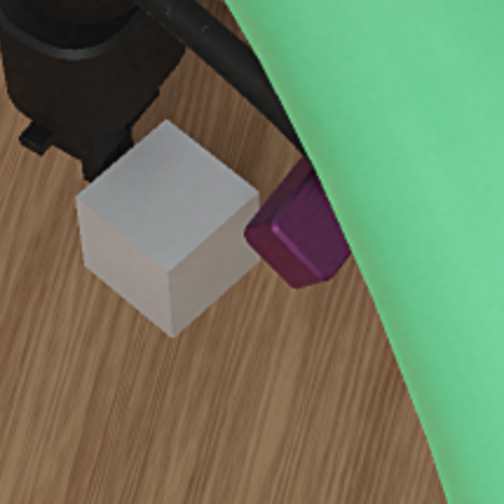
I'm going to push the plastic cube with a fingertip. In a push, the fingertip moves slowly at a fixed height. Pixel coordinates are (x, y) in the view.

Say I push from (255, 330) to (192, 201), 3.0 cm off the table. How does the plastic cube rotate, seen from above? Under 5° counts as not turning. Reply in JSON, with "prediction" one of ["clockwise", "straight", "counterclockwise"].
{"prediction": "counterclockwise"}
